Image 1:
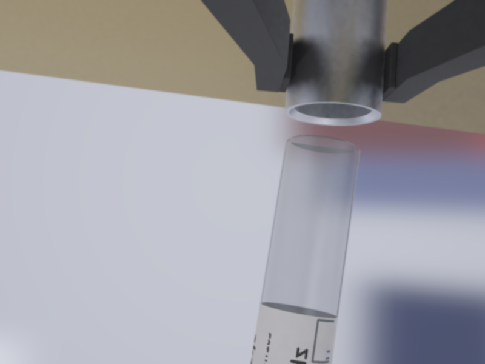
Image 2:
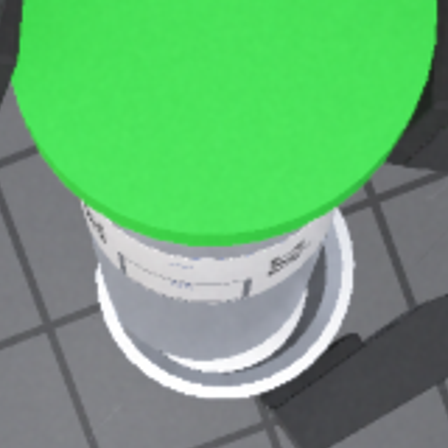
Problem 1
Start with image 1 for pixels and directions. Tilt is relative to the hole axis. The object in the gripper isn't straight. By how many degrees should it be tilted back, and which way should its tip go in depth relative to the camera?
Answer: 4°, tip toward the camera
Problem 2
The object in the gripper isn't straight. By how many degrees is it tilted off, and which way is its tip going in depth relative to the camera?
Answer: 4°, tip away from the camera
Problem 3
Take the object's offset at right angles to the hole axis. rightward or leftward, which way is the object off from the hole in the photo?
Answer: leftward
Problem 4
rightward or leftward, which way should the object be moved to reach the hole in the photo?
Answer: rightward
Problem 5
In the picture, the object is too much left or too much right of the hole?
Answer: Too much left
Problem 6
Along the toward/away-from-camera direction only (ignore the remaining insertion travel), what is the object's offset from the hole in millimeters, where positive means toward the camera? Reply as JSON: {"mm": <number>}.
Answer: {"mm": -0.9}
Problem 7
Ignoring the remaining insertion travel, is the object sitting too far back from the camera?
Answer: Yes.
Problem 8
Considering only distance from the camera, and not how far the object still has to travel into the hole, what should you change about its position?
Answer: Move it closer to the camera
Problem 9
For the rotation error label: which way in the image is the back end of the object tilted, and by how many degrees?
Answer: Left, 4°
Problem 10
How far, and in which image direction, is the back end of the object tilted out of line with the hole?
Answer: 4° to the left
